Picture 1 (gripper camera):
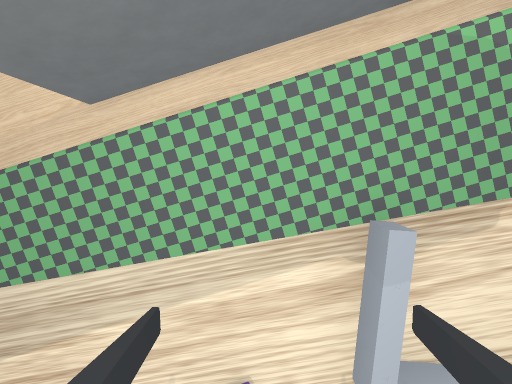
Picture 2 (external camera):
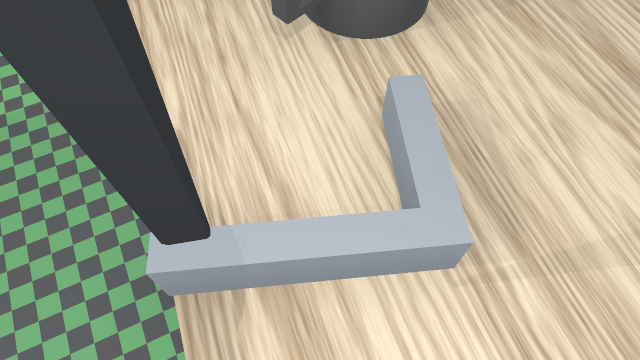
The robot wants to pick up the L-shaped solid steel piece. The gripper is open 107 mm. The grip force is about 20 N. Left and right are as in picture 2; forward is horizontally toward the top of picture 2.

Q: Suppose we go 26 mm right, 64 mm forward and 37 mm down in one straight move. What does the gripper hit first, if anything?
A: Nothing
